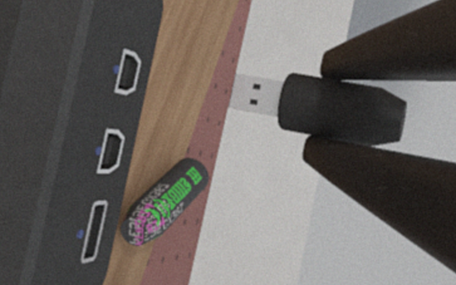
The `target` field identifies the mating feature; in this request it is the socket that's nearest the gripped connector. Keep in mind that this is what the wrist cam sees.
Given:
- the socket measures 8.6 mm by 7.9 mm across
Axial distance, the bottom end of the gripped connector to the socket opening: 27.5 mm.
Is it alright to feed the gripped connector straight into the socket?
Yes. It's lined up and straight, so guide it straight in.
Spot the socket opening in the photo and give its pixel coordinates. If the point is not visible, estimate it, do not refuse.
(128, 73)
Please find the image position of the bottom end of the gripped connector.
(236, 91)
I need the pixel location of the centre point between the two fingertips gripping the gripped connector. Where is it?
(321, 107)
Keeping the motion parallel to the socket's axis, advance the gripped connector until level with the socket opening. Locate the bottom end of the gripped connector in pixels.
(128, 72)
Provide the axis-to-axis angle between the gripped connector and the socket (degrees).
0°
